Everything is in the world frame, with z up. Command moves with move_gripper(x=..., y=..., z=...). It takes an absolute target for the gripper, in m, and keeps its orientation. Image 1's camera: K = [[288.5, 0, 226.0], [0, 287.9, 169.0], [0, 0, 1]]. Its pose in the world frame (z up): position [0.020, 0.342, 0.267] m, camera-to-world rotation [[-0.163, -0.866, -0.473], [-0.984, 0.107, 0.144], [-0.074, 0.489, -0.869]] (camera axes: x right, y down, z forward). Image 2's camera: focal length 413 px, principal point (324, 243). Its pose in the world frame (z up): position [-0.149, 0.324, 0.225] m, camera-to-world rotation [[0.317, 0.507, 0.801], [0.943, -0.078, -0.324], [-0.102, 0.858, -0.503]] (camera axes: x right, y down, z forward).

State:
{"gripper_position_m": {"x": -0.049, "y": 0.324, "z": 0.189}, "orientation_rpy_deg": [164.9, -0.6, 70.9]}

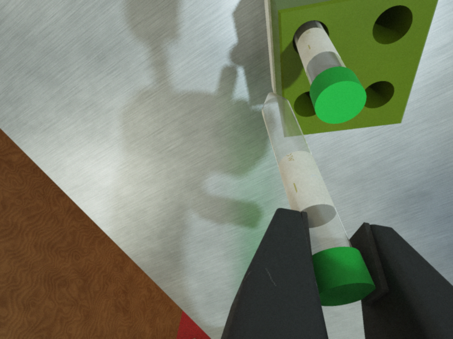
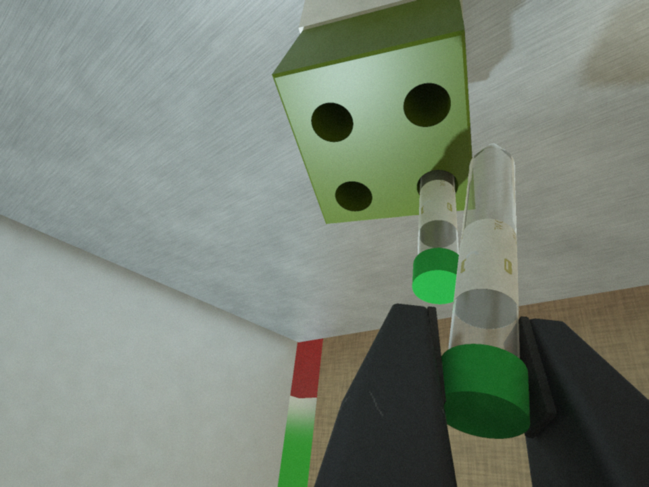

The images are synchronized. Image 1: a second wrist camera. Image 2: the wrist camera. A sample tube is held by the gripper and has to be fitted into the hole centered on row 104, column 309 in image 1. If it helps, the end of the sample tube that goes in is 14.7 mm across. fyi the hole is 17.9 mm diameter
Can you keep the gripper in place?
move_gripper(x=-0.049, y=0.324, z=0.189)
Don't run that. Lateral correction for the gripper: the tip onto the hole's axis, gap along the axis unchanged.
move_gripper(x=-0.065, y=0.302, z=0.184)
